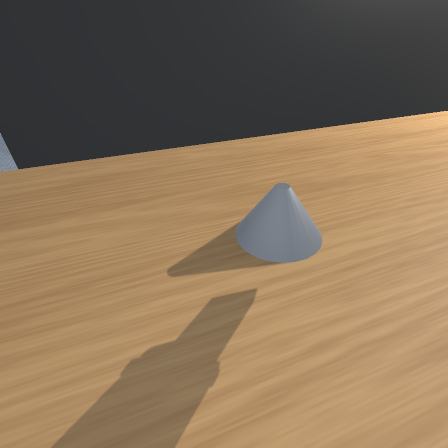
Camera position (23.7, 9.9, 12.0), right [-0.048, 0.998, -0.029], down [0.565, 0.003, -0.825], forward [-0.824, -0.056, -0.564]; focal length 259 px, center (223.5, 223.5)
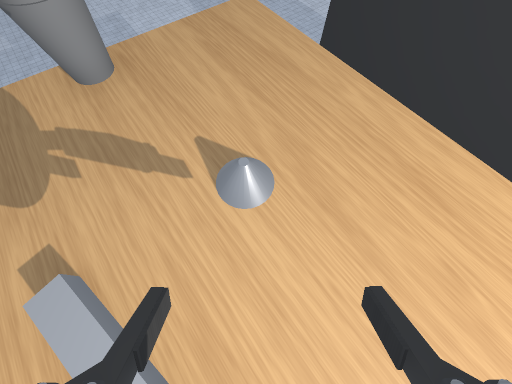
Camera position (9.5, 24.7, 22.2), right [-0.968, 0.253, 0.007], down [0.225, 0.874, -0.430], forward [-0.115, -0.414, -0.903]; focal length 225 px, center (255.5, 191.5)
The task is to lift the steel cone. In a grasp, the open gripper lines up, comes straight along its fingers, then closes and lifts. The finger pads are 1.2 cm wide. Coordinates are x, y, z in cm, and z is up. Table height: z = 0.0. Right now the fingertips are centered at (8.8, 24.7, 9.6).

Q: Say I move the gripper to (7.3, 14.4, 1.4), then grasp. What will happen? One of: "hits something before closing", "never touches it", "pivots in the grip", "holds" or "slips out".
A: slips out
